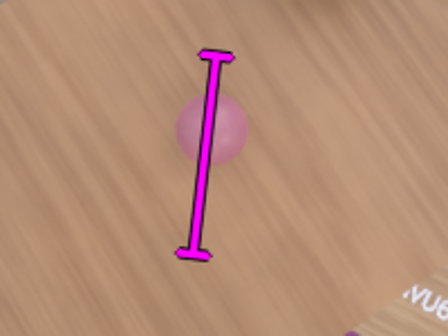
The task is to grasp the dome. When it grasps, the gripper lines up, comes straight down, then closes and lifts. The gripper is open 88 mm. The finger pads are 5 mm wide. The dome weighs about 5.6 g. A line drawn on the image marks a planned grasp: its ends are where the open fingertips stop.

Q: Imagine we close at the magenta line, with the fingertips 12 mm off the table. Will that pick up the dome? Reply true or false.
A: false
